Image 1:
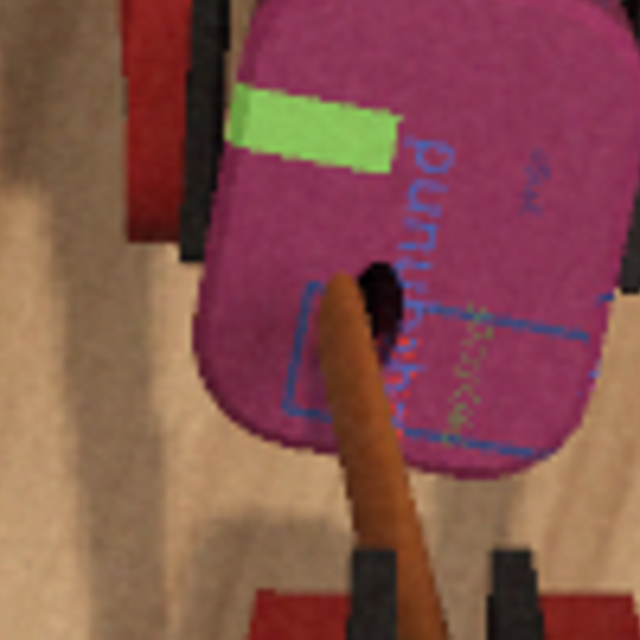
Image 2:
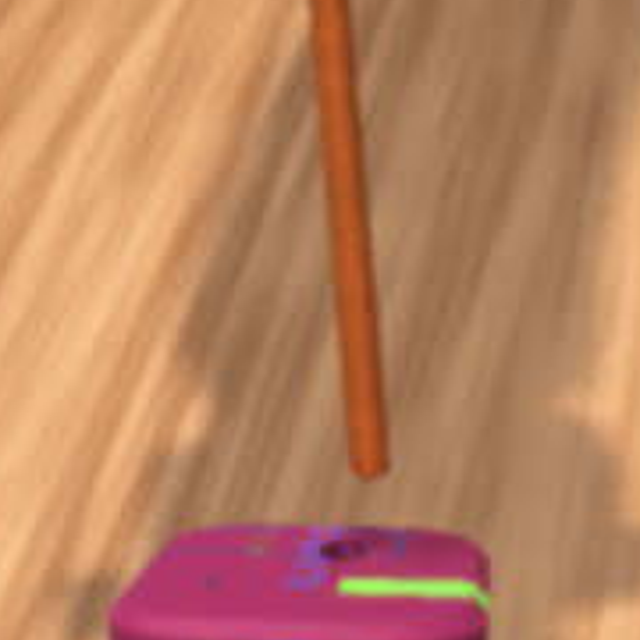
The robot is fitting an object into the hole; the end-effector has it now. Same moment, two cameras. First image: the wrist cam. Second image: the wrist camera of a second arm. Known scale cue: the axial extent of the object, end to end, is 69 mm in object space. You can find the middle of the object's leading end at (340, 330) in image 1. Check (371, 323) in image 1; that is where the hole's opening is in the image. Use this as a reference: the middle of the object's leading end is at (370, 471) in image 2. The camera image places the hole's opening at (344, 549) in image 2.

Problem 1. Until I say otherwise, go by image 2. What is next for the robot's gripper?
Tilt the object's rear end 5° right, pivoting on its tip. Turn it 10° clockwise, as seen from its rear end. Move the object 1.8 mm left and 1.1 mm farther from the camera. Then slide it straight in.
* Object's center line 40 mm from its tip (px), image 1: (400, 587)
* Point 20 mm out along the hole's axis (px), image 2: (345, 268)
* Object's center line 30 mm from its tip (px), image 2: (332, 43)
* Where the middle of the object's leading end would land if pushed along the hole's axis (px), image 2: (369, 552)
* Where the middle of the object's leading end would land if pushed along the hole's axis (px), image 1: (342, 303)
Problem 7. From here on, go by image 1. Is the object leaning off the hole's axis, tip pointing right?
No
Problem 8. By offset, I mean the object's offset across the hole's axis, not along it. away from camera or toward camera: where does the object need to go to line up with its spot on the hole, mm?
away from camera, 1.2 mm
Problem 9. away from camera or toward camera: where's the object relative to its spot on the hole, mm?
toward camera, 1.2 mm
